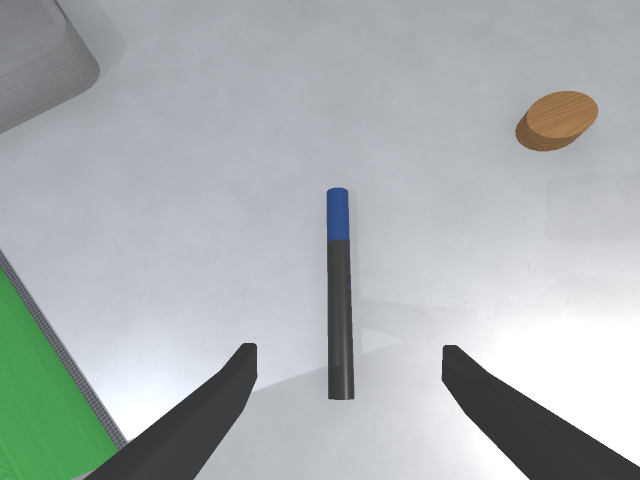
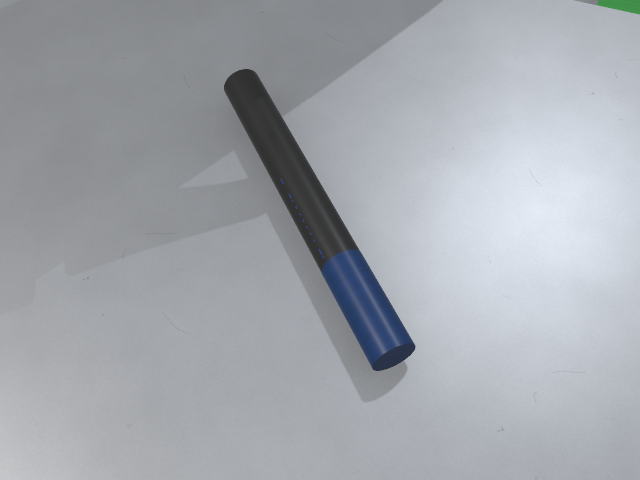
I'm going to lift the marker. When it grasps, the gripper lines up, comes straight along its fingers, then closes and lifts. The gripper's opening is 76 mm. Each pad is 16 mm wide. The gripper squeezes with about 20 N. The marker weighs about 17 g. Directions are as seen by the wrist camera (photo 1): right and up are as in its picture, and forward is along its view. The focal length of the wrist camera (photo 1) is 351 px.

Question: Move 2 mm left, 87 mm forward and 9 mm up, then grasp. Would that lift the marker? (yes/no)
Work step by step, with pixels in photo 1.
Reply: Open fingertips: [278, 302] and [393, 302]
Their height above the table: 9 mm
Way in: clear.
The fingers overlap it by 11 mm from their tips.
Width at the pads: 15 mm
Once gripped, the pads press on it head-on.
Weight: about 17 g
Center of mass: [339, 284]
The pads can hold that.
Answer: yes
